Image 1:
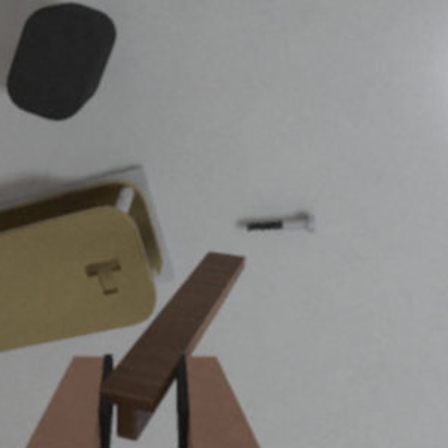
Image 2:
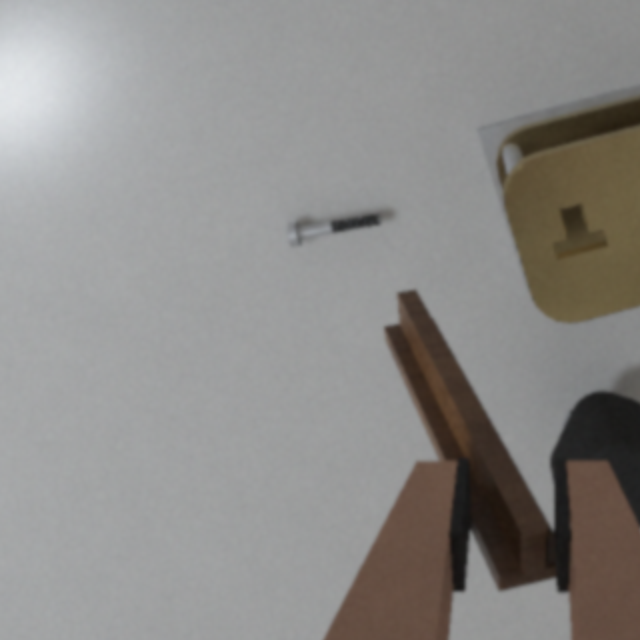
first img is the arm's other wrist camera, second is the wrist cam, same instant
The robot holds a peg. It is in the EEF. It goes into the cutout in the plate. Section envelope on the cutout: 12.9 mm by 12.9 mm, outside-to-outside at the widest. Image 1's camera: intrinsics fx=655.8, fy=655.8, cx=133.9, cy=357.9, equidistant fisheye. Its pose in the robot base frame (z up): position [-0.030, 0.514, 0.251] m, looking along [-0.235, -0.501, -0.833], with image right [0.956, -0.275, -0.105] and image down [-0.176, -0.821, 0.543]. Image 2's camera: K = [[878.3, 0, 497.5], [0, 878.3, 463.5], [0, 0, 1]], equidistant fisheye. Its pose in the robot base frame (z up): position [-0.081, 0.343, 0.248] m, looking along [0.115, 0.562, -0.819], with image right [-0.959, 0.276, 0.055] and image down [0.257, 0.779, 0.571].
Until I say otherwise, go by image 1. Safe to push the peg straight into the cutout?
No. Swing the peg's rear end 15° right, pivoting on its tip. Twist it 15° counterclockwise, as seen from its rear end. Shift the peg 40.3 mm left and 18.5 mm away from the camera. Then push it straight in.
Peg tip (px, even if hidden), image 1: (226, 270)
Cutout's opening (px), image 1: (105, 279)
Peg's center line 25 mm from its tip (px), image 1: (205, 300)
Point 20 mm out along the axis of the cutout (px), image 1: (96, 305)
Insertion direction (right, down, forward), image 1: [0.10, -0.54, 0.83]
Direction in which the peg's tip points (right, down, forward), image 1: [0.36, -0.47, 0.81]
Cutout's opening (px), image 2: (576, 230)
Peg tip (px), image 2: (407, 312)
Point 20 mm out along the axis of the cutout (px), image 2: (588, 259)
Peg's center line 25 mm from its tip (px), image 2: (434, 364)
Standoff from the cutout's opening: 17.1 mm
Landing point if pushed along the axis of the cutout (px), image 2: (409, 284)
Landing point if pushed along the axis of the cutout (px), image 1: (225, 249)

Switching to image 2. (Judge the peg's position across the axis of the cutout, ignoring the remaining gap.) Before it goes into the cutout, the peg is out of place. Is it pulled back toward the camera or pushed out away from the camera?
Pushed out

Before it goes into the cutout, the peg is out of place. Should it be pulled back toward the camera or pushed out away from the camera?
Pulled back
